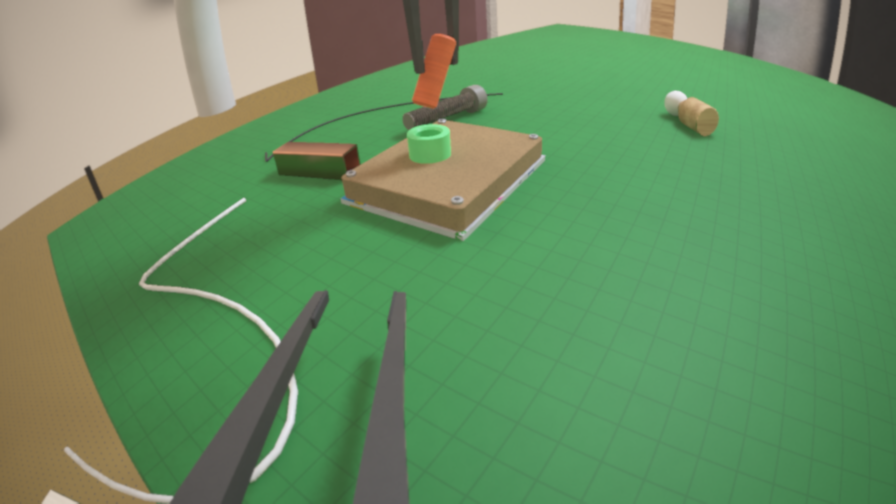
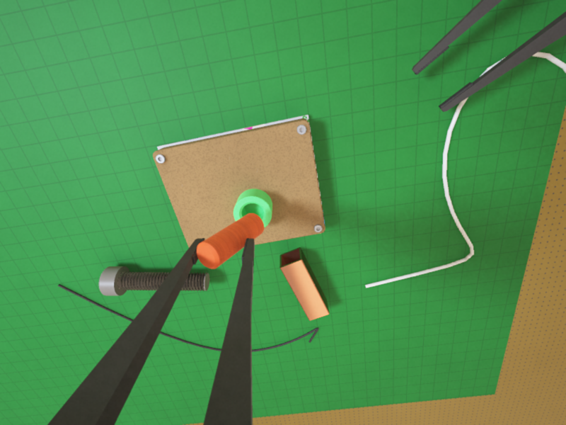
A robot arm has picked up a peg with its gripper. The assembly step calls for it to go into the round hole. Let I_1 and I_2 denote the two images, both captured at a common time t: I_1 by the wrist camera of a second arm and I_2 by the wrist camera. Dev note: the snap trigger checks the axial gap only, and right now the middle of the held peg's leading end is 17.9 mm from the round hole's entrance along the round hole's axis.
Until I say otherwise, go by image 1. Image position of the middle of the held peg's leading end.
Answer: (423, 106)
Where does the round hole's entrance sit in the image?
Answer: (428, 131)
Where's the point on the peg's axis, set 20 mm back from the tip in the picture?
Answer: (433, 74)
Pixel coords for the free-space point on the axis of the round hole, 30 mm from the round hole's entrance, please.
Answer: (423, 84)
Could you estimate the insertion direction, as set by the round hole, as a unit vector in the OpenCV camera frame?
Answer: [0.06, 0.80, 0.60]
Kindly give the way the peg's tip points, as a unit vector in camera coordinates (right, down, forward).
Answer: [-0.28, 0.92, 0.26]
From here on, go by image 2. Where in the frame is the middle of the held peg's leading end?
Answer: (255, 223)
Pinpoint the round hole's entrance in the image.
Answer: (252, 214)
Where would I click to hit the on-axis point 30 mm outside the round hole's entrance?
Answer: (247, 235)
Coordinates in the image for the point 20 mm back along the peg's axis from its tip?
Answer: (235, 236)
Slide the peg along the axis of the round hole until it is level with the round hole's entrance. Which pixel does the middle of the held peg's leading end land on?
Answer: (257, 211)
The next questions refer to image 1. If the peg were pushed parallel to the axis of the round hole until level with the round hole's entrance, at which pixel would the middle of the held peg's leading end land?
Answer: (426, 133)
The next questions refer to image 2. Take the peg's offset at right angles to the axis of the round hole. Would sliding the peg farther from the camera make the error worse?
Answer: No
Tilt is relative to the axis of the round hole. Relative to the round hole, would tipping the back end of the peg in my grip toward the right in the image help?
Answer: Yes
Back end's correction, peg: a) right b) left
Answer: a
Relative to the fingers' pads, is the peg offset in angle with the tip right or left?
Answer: Right
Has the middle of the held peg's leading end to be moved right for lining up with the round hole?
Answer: No
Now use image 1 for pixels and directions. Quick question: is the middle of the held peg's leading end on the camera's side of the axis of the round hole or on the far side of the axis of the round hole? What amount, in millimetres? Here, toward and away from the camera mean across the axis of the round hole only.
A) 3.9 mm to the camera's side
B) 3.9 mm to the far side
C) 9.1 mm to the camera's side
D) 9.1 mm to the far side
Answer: A
